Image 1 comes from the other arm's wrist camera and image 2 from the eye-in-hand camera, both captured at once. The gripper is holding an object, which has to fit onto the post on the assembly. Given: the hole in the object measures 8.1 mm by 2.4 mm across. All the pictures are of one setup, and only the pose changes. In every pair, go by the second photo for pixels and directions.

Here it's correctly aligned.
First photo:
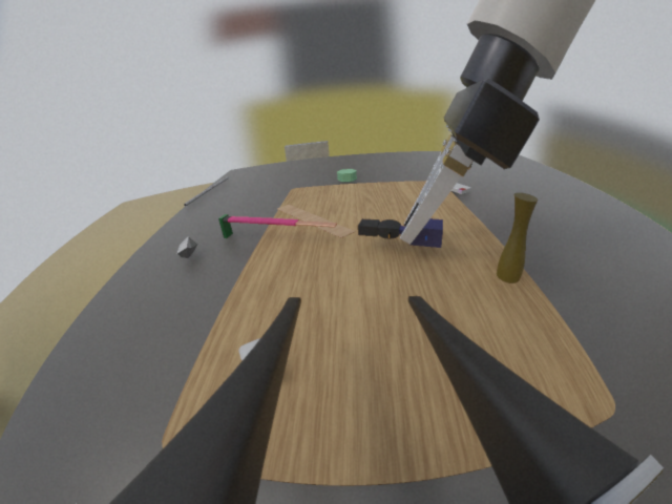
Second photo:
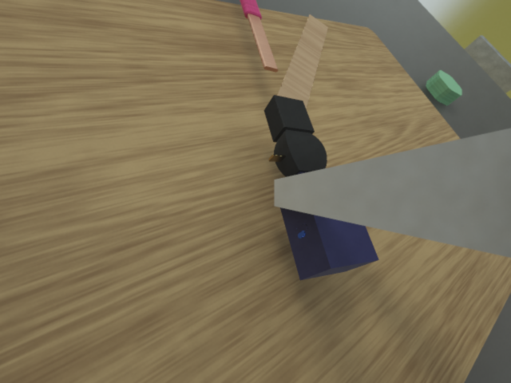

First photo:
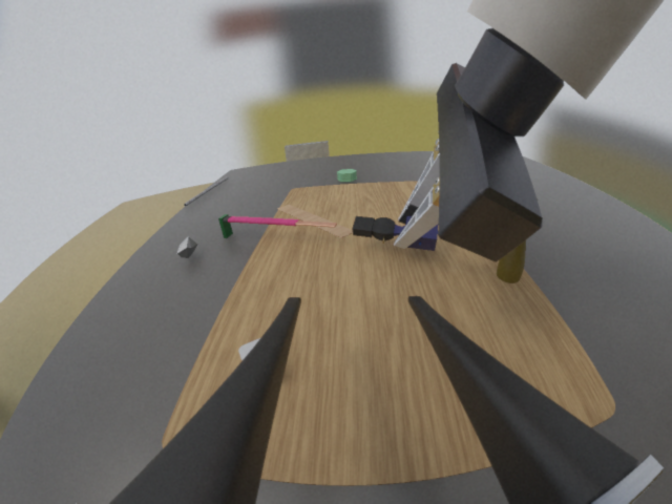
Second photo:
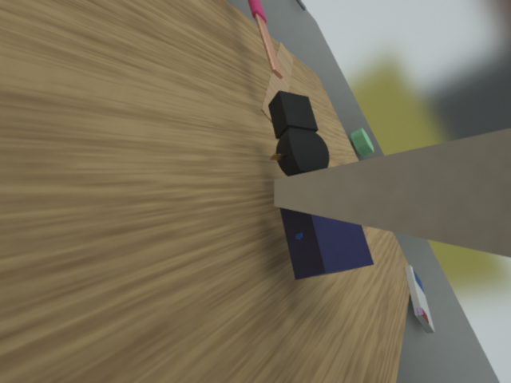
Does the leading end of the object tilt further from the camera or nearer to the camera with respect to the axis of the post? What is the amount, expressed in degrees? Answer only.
nearer, 2.0 deg
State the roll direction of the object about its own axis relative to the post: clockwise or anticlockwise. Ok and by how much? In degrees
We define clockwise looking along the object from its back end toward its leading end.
anticlockwise, 24.9 deg
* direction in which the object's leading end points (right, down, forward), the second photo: [-0.18, -0.92, 0.34]
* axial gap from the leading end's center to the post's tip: 18.3 mm

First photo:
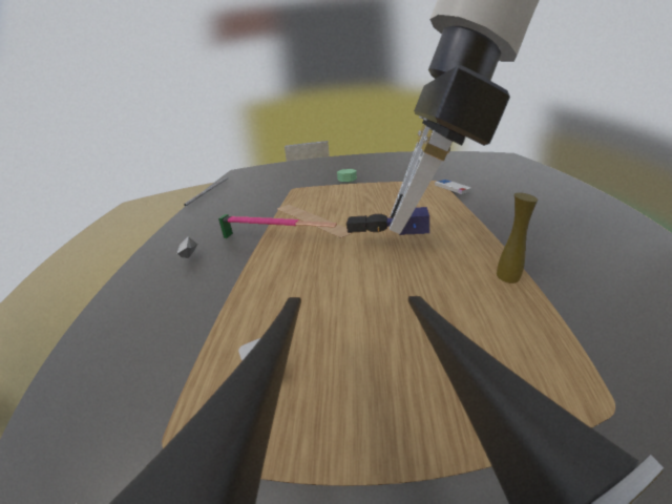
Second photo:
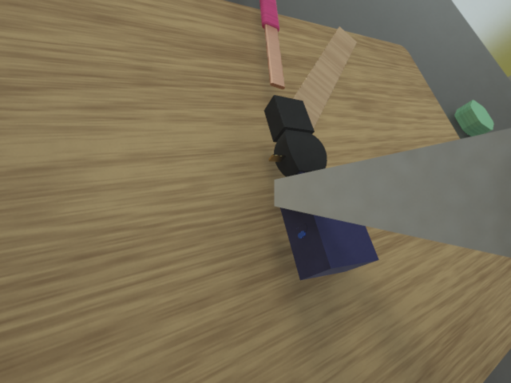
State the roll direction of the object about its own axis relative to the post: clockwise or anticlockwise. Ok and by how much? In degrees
0.0 deg
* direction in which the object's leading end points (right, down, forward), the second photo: [-0.22, -0.89, 0.40]
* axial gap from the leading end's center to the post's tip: 11.2 mm

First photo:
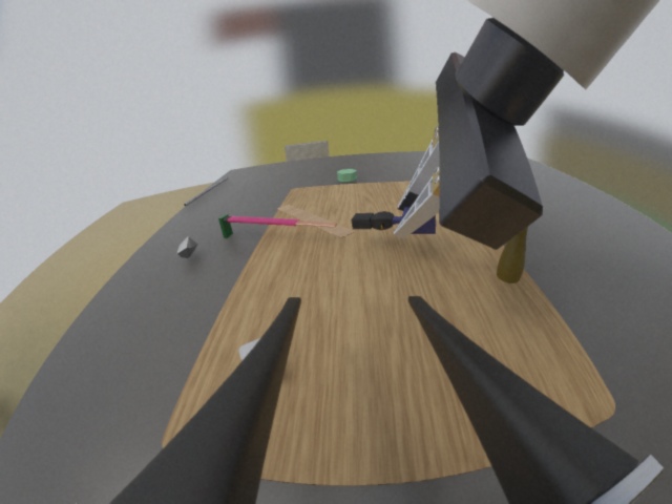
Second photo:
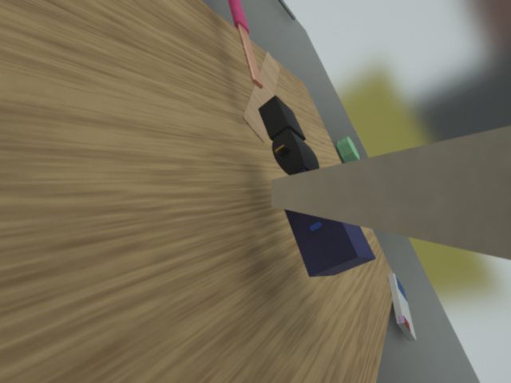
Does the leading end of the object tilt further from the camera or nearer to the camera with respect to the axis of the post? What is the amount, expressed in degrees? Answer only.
further, 2.6 deg
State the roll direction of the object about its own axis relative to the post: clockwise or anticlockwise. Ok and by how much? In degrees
clockwise, 0.8 deg
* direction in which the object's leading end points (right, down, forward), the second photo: [-0.29, -0.85, 0.45]
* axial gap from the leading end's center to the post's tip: 16.7 mm

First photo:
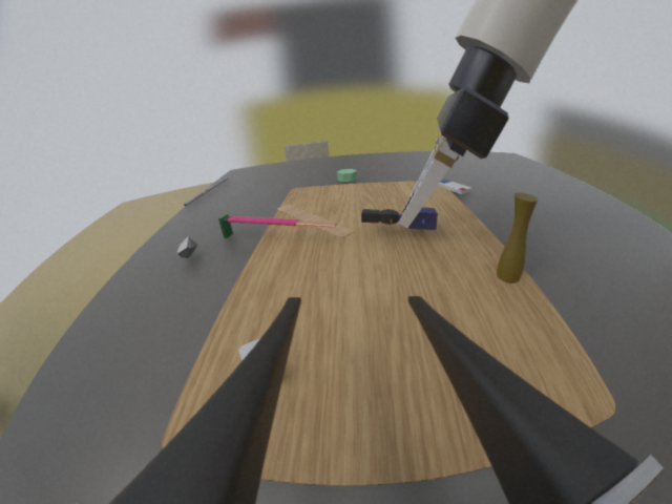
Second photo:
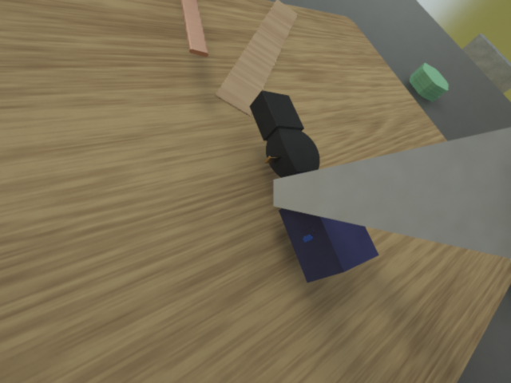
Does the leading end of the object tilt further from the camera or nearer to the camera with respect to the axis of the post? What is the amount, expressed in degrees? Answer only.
nearer, 7.0 deg
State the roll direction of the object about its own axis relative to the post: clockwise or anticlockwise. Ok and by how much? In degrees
clockwise, 7.2 deg
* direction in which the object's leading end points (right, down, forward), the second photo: [-0.34, -0.90, 0.29]
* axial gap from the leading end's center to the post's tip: 17.7 mm

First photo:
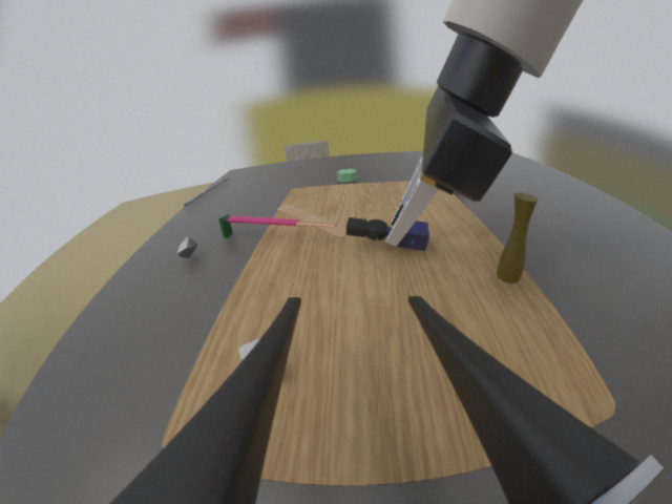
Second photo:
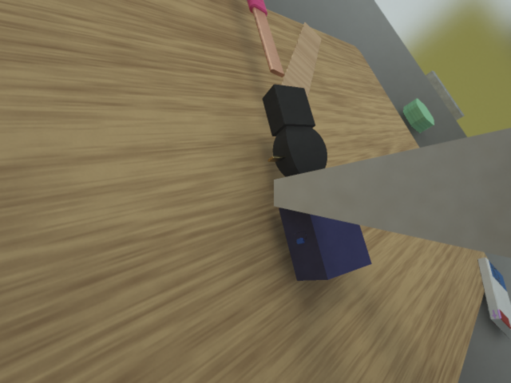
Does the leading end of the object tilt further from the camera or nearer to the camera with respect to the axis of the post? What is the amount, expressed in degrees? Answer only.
nearer, 10.5 deg
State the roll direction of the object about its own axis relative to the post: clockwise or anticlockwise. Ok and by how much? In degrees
anticlockwise, 9.9 deg
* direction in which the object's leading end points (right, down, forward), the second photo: [-0.23, -0.95, 0.20]
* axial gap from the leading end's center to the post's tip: 11.0 mm
